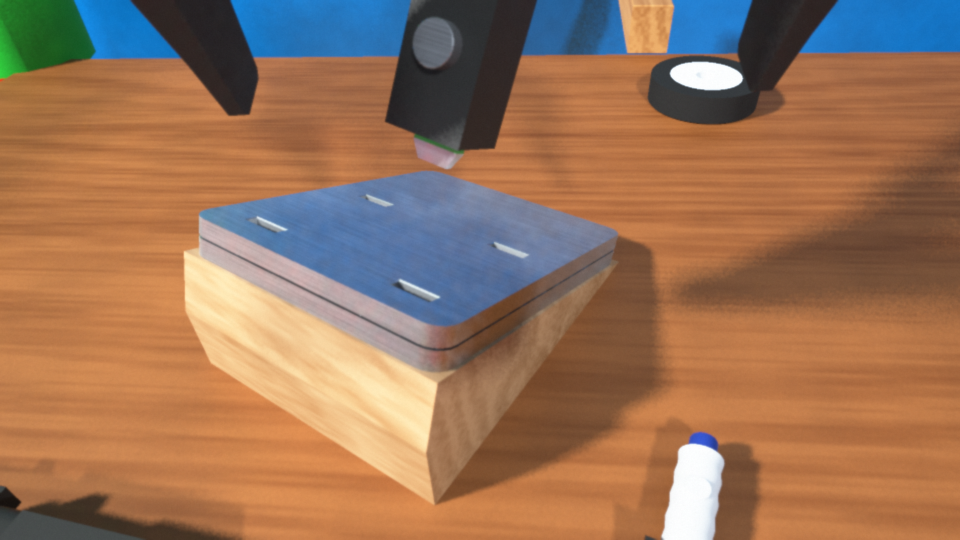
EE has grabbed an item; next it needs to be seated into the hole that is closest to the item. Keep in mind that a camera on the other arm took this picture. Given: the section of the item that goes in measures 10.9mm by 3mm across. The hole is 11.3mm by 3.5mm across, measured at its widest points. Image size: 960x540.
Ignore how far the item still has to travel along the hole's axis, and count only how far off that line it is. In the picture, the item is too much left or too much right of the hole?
Too much right
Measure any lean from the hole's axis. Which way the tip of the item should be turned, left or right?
It should be turned to the right.
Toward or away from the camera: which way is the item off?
Away from the camera
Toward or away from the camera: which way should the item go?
Toward the camera
